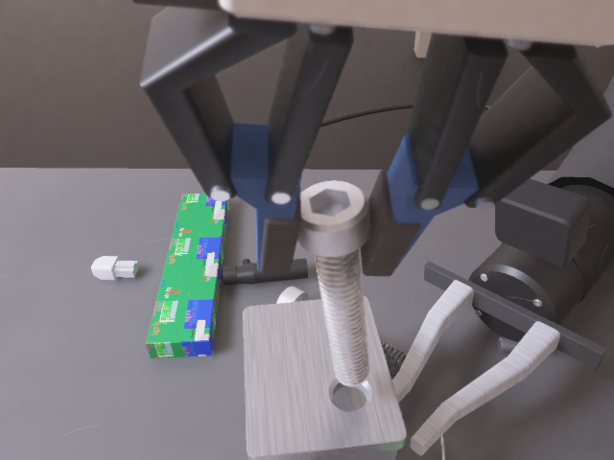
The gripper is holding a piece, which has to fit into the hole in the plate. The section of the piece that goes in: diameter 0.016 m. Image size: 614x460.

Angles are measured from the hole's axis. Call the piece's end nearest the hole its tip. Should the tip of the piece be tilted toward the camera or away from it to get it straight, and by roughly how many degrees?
Toward the camera, 4°
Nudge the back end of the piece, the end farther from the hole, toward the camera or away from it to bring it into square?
Away from it
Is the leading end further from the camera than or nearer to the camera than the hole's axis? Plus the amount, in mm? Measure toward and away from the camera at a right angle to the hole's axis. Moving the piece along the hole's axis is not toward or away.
0.2 mm nearer
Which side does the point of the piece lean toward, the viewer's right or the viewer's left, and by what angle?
The viewer's right, 6°
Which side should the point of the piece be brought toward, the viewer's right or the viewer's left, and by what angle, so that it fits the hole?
The viewer's left, 6°
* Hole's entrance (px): [350, 392]
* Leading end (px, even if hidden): [352, 371]
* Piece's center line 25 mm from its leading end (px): [348, 339]
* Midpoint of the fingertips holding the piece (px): [325, 248]
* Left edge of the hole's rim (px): [332, 390]
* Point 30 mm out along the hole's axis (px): [353, 352]
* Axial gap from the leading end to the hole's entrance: 16.8 mm
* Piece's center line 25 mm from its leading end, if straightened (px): [354, 335]
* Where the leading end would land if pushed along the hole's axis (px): [350, 392]
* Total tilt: 8°
